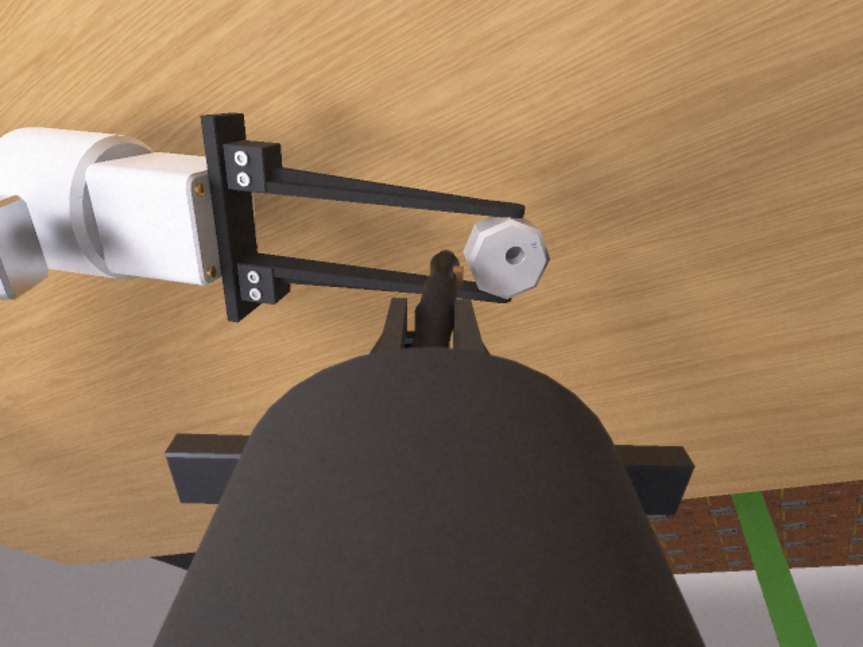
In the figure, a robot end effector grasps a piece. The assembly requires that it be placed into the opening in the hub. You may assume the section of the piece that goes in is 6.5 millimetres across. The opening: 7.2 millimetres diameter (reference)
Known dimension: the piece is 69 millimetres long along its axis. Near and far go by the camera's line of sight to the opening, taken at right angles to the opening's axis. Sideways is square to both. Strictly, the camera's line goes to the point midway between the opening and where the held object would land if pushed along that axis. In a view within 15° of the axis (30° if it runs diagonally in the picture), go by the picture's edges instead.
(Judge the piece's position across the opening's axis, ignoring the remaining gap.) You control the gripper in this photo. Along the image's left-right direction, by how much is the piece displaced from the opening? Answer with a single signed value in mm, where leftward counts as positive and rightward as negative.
+23 mm
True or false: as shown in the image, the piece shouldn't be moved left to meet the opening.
True
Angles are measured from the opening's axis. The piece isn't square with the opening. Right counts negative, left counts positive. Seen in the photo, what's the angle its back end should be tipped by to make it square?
-11°
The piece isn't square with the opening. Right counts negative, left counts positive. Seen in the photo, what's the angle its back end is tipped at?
11°
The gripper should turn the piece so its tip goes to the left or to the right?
So the tip goes to the left.
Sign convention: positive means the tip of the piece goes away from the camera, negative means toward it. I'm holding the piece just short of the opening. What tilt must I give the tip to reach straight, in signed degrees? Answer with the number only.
2
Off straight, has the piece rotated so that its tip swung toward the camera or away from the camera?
Toward the camera
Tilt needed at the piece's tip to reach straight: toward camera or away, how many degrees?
Away, 2°
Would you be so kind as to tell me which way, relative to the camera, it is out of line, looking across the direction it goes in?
Toward the camera
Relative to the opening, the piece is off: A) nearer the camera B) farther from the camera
A
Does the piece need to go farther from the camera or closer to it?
Farther from the camera, by 13 mm.
